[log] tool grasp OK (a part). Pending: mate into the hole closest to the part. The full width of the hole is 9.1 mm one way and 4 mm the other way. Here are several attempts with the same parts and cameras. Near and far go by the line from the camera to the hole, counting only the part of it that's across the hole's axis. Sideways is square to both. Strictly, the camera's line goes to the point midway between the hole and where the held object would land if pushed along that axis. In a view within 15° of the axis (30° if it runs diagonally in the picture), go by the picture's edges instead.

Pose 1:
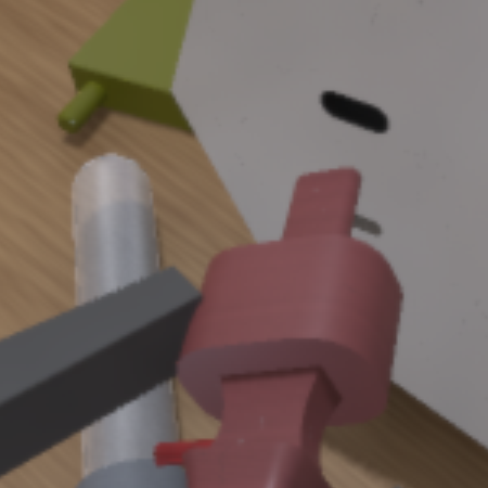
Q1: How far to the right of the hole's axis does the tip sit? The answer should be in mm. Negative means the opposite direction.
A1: 2.7
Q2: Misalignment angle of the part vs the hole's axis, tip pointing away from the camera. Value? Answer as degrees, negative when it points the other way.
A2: 12
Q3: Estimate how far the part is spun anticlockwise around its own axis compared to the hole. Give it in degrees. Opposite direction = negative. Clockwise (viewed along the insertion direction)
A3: 18

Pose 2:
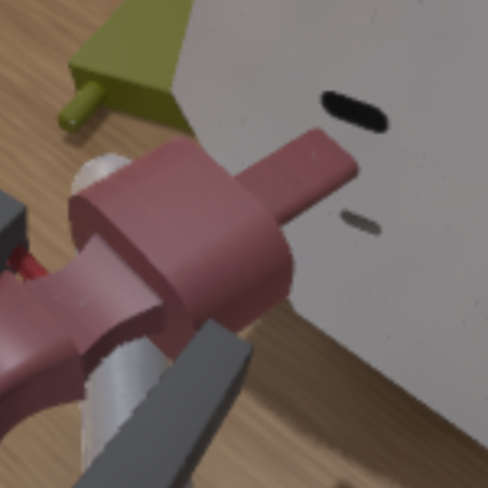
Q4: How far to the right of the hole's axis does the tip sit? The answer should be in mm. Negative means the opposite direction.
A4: 1.3
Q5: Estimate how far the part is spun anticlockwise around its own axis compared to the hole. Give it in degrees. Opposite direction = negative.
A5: -12

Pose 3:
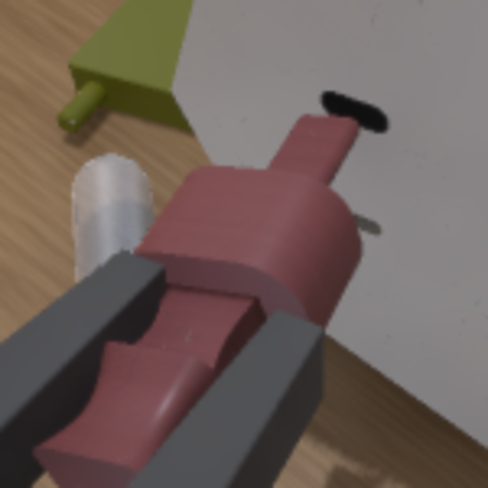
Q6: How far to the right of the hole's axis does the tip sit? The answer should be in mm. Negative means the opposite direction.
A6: -1.2
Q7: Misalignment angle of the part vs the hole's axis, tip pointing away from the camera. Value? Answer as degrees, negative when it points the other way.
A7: 5
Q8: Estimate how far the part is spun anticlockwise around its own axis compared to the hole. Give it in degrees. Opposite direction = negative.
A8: 12
